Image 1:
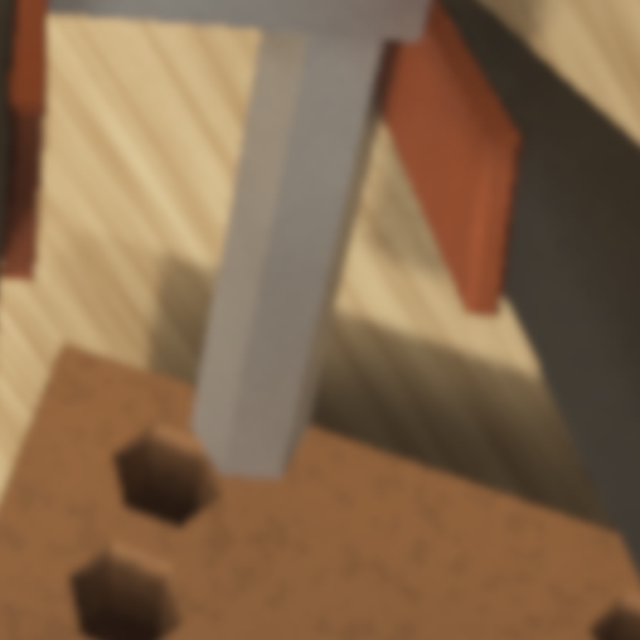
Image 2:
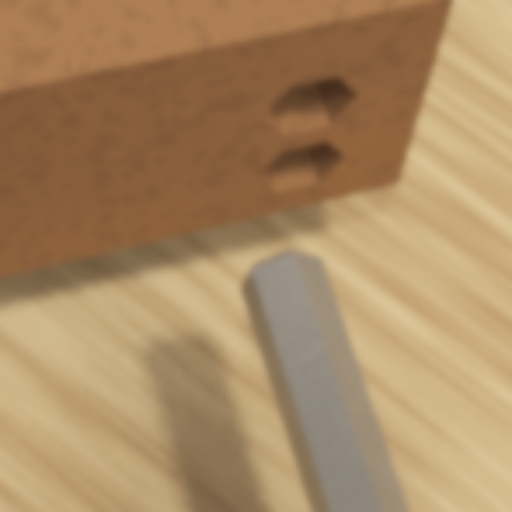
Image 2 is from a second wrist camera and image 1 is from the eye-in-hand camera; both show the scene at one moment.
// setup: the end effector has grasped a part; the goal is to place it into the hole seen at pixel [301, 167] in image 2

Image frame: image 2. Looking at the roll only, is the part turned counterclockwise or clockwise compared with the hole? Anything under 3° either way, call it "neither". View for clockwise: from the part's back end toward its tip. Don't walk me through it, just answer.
counterclockwise
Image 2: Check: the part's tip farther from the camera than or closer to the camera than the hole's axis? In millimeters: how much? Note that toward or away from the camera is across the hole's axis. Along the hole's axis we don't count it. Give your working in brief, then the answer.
Image 2: tip at [279, 268], hole at [301, 167]
Image 1: tip at [247, 435], hole at [166, 474]
Let g be the gap along the axis, d the offset away from image 2's camera, and s the offset to the right in image 2
s ≈ -6.1 mm
In image 2 it looks 9.7 mm out along the axis: 0.89 g + 0.46 d + 0.01 s = 9.7
In image 1 it looks 4.7 mm out along the axis: 0.52 g + 0.85 d - 0.08 s = 4.7
Solving: g = 12.3 mm, d = -2.6 mm
Answer: closer, 2.6 mm
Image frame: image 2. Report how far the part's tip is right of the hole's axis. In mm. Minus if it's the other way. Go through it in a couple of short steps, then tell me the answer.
Tip at [279, 268], hole at [301, 167]
Gap along the axis ≈ 12.4 mm
Pushed straight in, it lands at [248, 174]
Its miss has a component of 52.9 px left
Scale that way ≈ 8.67 px/mm
Offset = 52.9 / 8.67 = 6.1 mm
Answer: -6.1
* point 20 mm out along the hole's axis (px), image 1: [187, 348]
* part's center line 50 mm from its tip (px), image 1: [329, 41]
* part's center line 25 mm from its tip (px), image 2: [347, 472]
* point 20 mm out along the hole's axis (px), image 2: [354, 318]
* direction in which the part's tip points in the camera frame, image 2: [-0.29, -0.91, 0.30]
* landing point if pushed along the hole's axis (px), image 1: [231, 511]
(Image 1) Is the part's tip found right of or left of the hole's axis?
right
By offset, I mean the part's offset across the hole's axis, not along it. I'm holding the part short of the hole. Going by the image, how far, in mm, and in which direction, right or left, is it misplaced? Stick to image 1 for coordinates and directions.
6.4 mm, right
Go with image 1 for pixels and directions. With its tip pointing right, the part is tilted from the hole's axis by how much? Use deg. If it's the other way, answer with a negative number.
0
